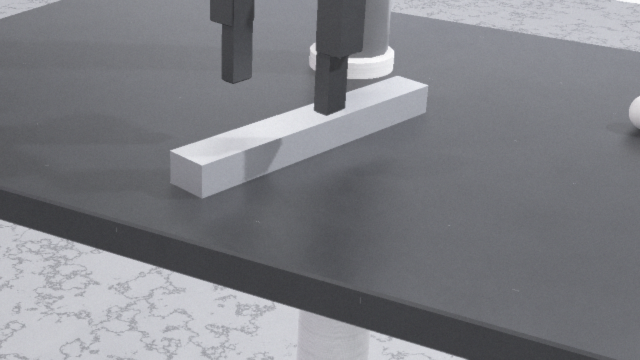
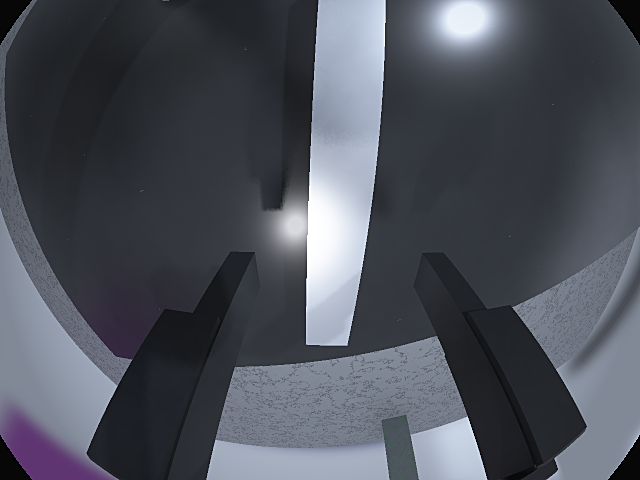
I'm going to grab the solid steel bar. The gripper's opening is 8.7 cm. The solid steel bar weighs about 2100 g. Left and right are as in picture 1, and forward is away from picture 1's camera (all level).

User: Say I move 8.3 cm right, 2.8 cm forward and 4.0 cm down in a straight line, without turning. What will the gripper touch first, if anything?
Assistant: The solid steel bar
